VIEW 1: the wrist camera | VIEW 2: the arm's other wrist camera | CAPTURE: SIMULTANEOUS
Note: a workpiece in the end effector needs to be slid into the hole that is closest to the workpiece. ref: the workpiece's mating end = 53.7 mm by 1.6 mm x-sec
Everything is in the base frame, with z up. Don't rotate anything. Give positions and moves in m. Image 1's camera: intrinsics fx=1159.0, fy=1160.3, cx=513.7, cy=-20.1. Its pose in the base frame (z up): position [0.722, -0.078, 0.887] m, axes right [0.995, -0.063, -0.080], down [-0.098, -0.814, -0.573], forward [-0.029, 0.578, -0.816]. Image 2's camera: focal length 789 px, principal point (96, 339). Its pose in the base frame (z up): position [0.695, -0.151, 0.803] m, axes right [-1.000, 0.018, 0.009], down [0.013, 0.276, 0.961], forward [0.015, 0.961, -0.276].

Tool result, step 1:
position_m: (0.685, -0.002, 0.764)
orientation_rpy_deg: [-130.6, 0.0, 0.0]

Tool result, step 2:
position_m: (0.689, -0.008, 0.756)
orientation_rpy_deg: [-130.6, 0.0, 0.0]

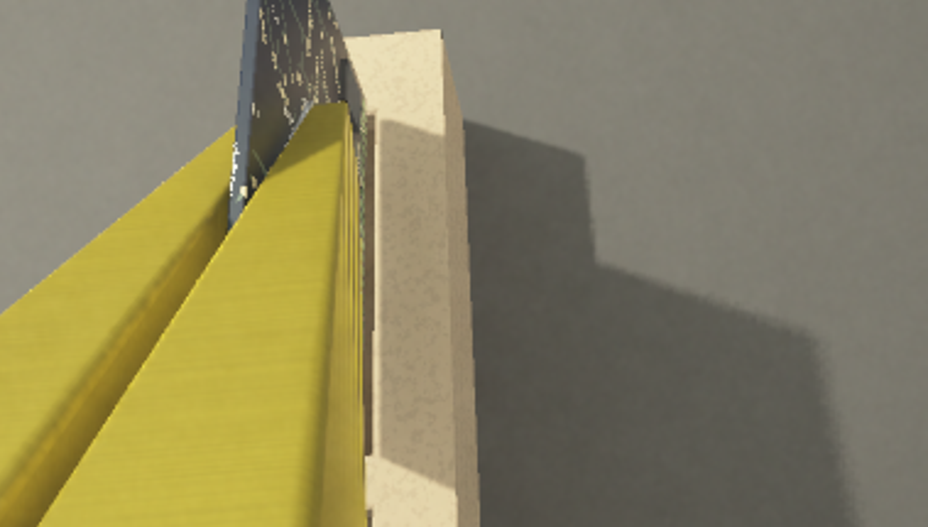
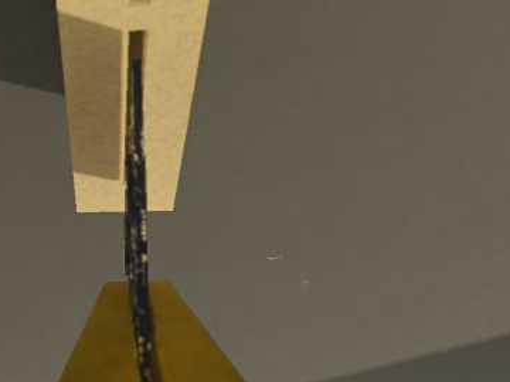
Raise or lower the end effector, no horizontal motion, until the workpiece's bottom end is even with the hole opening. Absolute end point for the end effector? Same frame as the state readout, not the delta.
(0.689, -0.008, 0.752)

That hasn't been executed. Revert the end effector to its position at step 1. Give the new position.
(0.685, -0.002, 0.764)
